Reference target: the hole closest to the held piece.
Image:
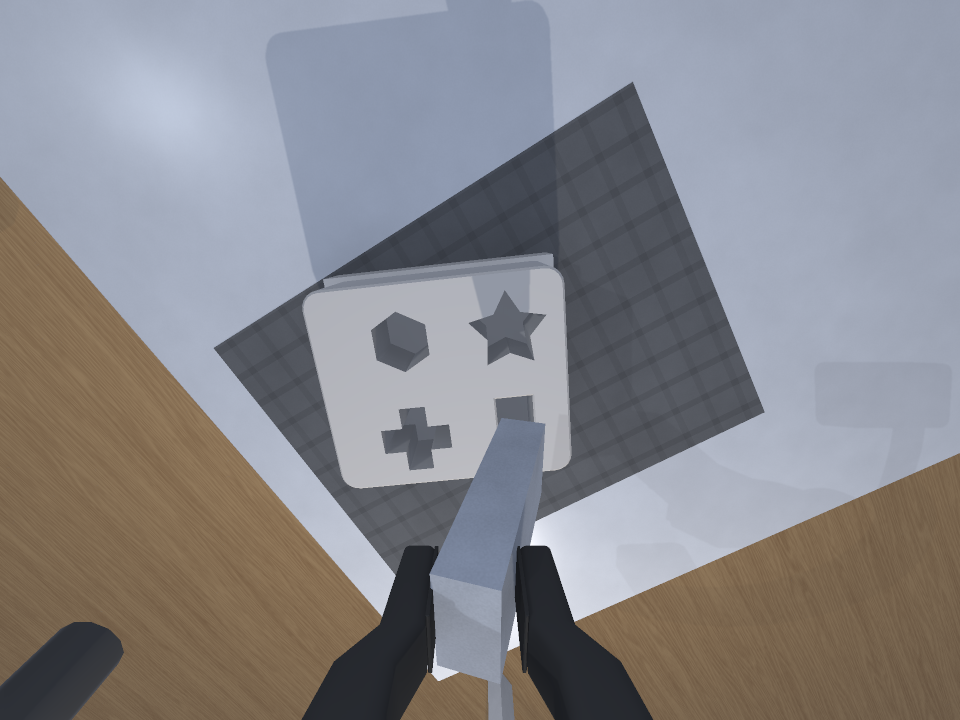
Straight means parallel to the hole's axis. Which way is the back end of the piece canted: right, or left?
It's canted left.

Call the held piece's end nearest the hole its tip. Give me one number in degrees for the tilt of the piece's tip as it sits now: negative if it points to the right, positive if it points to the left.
-17°

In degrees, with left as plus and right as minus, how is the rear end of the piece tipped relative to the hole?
+17°

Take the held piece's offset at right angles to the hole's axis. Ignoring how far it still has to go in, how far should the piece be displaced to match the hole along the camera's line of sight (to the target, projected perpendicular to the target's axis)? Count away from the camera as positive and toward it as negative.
+6.3 mm

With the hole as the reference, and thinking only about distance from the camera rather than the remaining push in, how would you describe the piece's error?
Closer to the camera than the target

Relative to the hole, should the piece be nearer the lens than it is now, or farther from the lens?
Farther

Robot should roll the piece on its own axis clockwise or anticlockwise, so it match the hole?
anticlockwise

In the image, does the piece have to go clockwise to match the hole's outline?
No.

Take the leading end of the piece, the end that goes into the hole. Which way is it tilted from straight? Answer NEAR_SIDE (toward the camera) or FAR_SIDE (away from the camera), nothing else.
NEAR_SIDE

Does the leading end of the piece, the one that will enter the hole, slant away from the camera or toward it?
toward

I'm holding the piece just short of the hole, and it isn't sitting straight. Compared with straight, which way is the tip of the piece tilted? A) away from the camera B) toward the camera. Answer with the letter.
B
